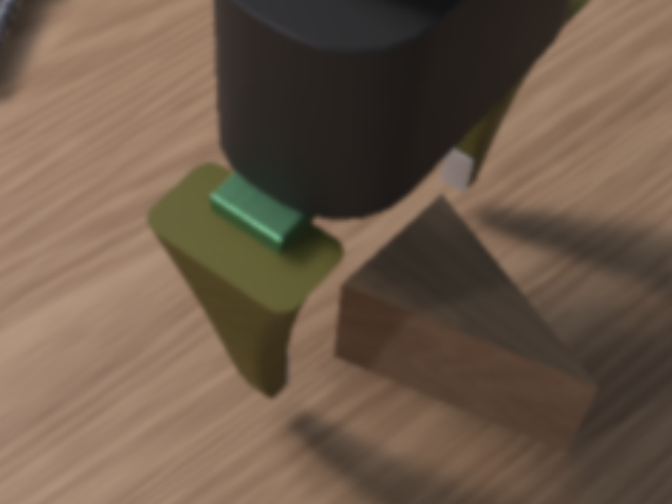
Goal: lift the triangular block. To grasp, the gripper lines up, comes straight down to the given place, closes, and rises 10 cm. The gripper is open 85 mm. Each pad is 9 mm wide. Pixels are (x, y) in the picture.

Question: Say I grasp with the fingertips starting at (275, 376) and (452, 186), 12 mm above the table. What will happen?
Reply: A finger catches its edge, and pushes it aside.
